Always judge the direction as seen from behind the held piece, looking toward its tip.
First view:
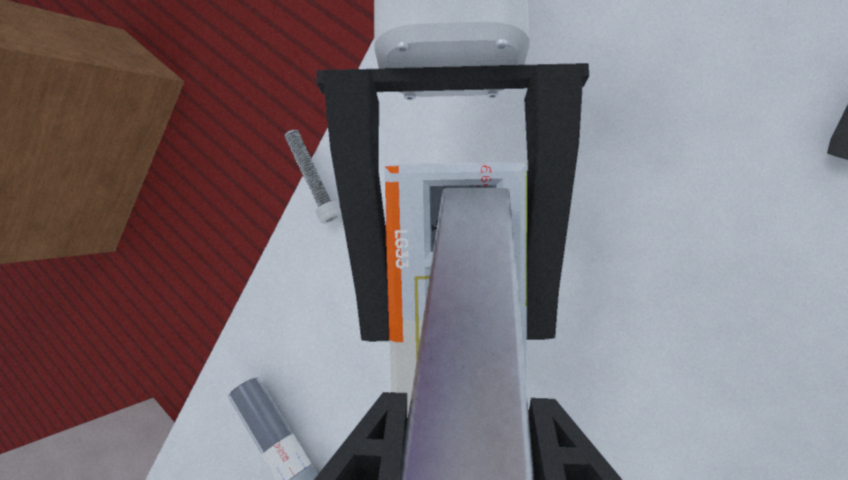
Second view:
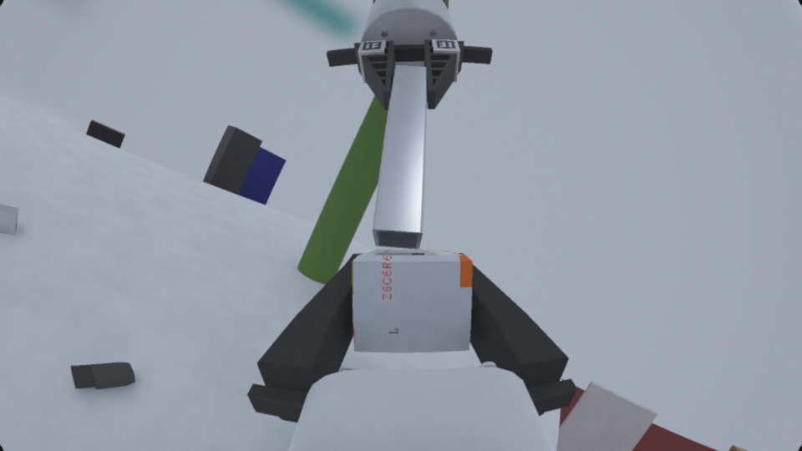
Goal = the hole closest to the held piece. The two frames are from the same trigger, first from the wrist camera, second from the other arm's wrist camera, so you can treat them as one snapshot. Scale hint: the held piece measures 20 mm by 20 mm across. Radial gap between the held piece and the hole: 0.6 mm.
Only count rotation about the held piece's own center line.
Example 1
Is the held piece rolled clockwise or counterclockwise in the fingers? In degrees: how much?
counterclockwise, 3°

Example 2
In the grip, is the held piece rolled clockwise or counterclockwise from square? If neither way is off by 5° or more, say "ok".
ok

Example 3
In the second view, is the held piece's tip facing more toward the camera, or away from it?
toward

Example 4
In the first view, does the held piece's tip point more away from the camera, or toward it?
away
